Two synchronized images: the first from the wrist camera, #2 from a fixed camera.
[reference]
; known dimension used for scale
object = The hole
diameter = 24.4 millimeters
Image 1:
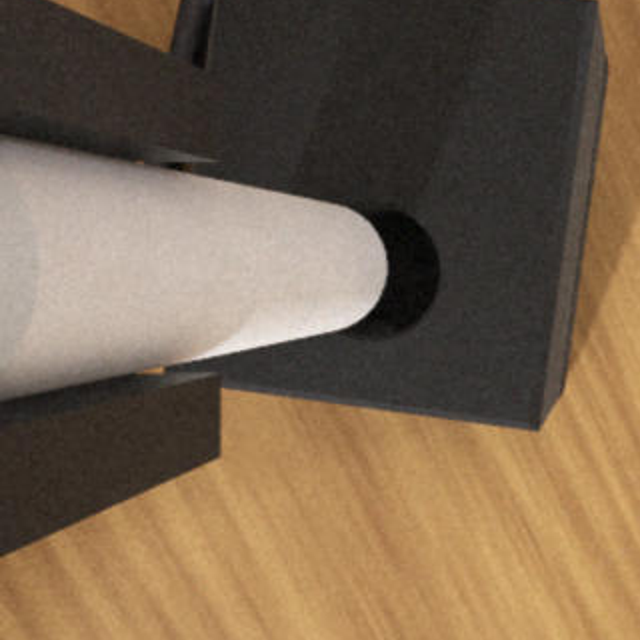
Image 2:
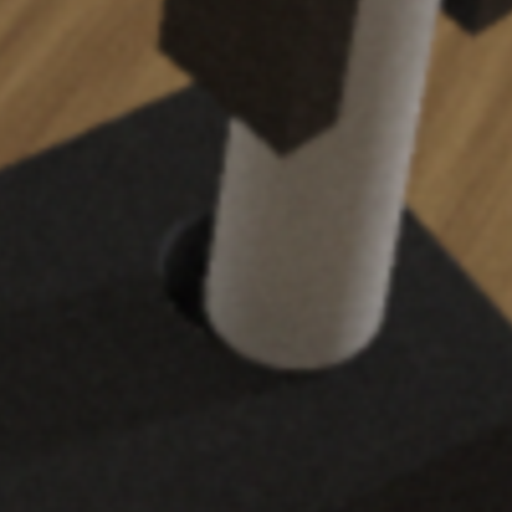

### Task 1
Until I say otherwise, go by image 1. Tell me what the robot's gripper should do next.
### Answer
Move the gripped rod 0.8 mm toward the bottom of the picture and 8.4 mm nearer to the camera. Then guide it straight in.
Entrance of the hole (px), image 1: (373, 271)
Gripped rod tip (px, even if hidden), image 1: (327, 267)
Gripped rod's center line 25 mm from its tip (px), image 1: (258, 267)
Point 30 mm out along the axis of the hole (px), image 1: (298, 272)
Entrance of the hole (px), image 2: (254, 270)
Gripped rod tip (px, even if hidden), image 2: (293, 310)
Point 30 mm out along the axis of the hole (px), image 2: (279, 117)
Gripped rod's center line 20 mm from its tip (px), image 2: (309, 209)
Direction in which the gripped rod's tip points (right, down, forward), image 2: [-0.20, 0.79, 0.58]
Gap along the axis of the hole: 0.2 mm
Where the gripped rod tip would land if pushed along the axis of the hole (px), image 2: (292, 311)
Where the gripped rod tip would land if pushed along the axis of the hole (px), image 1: (327, 267)
